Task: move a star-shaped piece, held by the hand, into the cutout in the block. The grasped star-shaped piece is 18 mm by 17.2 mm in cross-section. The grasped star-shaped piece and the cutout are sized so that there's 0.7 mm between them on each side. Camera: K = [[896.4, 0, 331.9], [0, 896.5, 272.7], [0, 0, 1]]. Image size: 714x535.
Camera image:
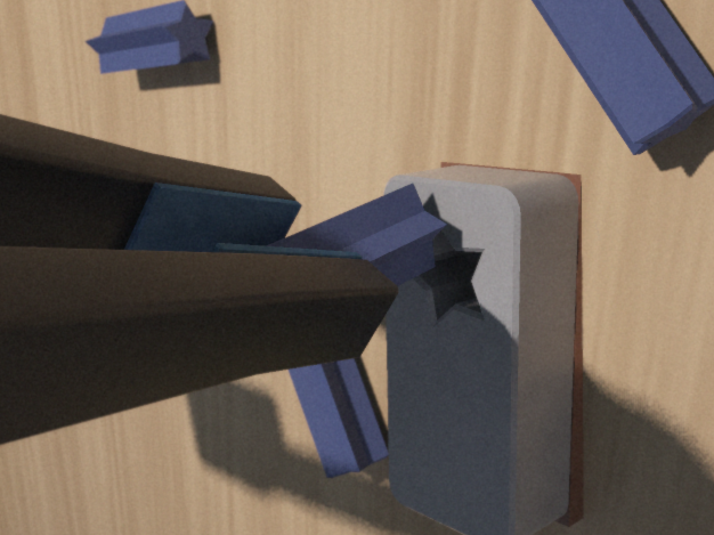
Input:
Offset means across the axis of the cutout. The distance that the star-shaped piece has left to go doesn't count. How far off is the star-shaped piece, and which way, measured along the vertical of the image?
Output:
12.0 mm toward the top
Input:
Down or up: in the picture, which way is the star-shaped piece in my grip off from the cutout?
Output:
up
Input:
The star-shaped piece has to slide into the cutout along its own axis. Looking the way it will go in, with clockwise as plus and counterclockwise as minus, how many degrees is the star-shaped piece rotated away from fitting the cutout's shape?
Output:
+26.7°
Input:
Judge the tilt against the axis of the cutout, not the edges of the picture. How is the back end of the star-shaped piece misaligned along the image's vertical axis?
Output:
Tilted down
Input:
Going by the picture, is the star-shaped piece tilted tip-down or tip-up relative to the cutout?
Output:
tip-up
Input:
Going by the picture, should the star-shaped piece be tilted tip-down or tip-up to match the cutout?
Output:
tip-down
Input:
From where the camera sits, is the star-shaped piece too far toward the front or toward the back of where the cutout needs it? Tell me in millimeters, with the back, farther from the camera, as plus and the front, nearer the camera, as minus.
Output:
+1.1 mm
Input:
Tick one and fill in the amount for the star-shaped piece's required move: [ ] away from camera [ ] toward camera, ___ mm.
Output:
Toward camera, 1.1 mm
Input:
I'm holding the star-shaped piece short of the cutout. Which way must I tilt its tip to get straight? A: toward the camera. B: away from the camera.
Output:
B
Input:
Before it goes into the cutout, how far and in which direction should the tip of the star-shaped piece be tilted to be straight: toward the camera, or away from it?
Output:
4.9° away from the camera
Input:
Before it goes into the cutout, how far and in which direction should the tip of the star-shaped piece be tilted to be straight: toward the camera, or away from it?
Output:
4.9° away from the camera
